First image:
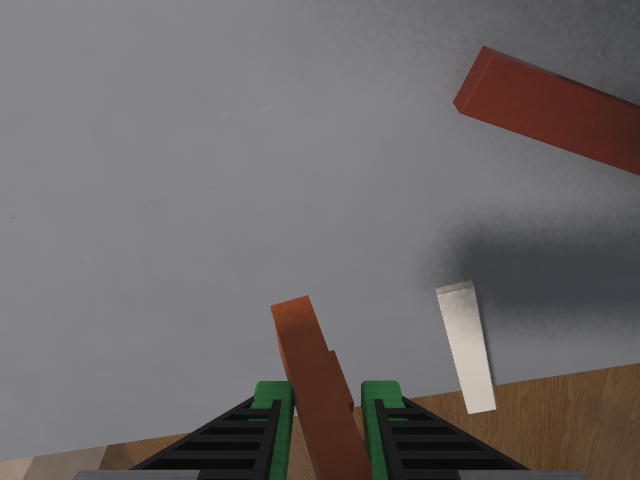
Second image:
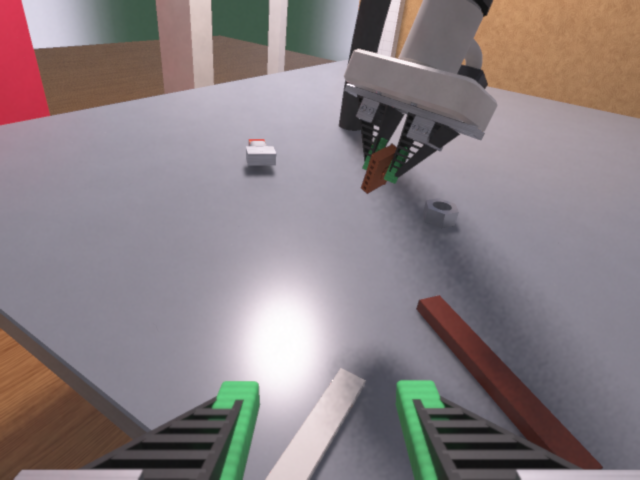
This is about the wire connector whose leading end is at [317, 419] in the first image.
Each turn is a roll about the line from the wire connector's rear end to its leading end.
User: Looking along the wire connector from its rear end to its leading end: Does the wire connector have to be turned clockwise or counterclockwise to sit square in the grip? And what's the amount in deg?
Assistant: 19° clockwise
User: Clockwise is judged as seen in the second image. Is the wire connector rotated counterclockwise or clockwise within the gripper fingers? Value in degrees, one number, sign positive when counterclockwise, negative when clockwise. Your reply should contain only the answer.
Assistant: -19
